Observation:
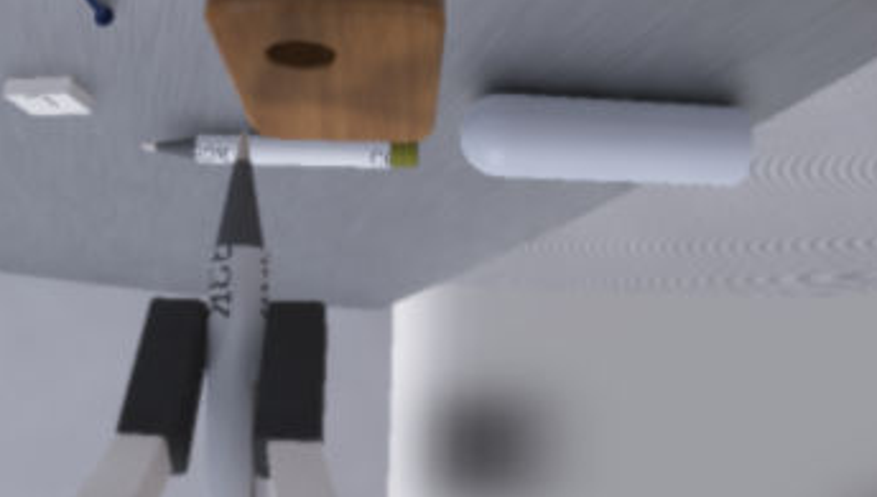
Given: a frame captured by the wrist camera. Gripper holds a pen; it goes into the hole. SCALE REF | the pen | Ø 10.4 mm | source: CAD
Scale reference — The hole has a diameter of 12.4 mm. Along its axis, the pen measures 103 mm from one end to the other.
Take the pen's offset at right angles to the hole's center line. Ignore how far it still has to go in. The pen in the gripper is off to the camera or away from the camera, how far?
Away from the camera, 12.8 mm.
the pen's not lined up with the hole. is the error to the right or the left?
to the left
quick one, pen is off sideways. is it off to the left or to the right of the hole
to the left
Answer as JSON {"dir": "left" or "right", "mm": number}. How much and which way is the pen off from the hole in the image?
{"dir": "left", "mm": 9.2}
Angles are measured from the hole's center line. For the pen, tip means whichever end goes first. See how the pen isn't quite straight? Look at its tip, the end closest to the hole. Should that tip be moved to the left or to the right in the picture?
Right
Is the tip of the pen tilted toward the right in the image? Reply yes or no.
no
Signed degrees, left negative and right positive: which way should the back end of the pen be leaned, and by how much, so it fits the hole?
-2°
